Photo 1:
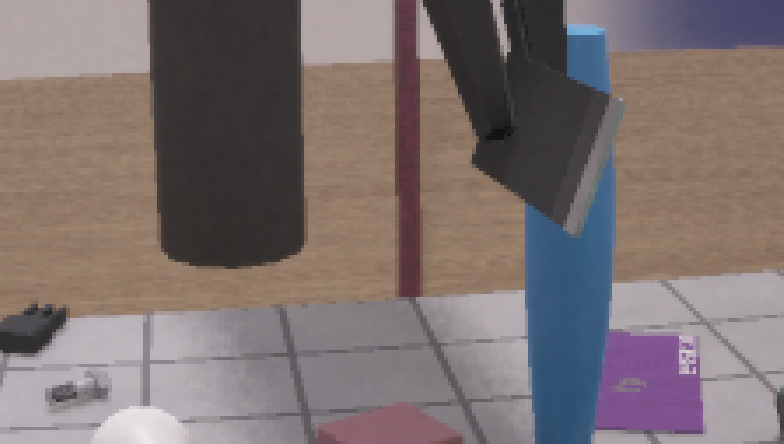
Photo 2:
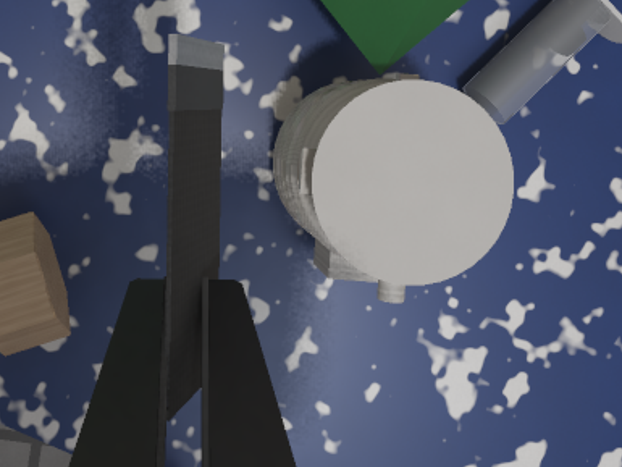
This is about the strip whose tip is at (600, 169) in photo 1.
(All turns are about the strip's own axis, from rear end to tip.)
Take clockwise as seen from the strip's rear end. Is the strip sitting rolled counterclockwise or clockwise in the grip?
Counterclockwise

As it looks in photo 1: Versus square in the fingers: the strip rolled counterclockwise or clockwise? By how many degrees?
Clockwise, 18 deg

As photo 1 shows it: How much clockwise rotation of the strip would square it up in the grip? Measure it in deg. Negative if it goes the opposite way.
-18

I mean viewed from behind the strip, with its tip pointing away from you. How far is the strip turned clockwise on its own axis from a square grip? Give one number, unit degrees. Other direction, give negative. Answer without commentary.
-18
